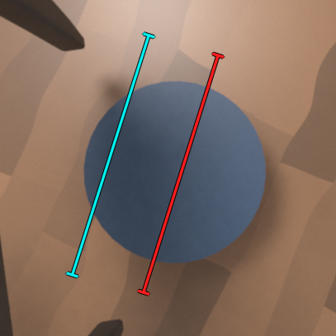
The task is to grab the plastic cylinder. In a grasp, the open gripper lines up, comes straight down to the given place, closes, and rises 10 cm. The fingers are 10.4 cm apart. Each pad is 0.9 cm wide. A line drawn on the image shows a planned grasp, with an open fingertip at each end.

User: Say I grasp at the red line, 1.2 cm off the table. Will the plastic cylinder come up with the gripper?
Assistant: Yes.
